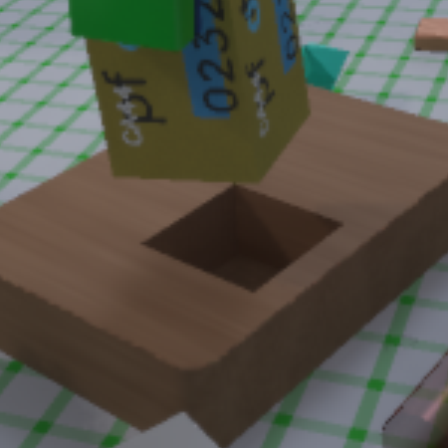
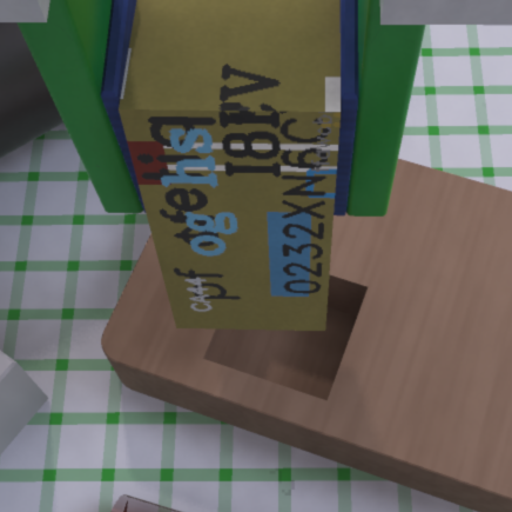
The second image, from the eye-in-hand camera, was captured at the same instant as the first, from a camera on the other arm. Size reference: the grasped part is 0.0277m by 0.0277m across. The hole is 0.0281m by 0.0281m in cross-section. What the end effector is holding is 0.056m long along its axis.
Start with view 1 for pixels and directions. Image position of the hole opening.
[243, 233]
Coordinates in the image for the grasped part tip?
[214, 144]
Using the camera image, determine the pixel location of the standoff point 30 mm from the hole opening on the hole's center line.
[233, 92]
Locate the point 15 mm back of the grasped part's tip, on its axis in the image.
[201, 68]
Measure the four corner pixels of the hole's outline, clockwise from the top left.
[140, 243], [234, 183], [344, 223], [253, 292]
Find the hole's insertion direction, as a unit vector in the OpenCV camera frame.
[0.06, 0.93, 0.37]
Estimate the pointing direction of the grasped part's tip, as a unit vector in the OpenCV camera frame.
[0.15, 0.93, 0.33]
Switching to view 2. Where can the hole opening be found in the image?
[286, 322]
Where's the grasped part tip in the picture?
[254, 266]
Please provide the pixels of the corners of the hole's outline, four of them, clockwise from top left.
[249, 249], [368, 286], [327, 400], [203, 358]
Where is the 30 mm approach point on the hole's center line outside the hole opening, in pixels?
[284, 256]
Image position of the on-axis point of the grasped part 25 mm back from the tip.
[247, 183]
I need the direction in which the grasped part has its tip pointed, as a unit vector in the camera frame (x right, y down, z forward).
[0.02, 0.47, 0.88]
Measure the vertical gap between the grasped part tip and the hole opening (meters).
0.0221
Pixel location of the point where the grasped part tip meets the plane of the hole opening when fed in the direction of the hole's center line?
[259, 314]
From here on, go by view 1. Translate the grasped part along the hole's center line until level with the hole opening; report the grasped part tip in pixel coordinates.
[222, 249]
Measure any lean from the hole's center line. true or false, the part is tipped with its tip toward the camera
true
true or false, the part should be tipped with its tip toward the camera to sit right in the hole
false
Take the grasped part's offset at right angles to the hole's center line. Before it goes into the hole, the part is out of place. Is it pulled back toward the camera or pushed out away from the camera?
Pulled back
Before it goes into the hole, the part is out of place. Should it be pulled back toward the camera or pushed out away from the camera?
Pushed out
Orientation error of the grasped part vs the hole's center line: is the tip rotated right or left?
Right
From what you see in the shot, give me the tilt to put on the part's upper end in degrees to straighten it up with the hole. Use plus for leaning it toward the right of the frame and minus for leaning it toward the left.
5°
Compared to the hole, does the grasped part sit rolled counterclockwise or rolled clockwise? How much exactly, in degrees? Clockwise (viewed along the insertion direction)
18° counterclockwise
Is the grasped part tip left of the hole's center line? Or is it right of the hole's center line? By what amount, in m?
0.0041 m left
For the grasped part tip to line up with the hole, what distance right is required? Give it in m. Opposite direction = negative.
0.0041
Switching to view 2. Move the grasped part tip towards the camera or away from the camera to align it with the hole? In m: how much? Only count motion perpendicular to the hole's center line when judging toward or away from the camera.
0.0024 m towards
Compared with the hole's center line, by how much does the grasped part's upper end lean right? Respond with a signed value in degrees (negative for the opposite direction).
1
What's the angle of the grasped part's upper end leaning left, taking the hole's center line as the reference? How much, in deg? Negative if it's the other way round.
-1
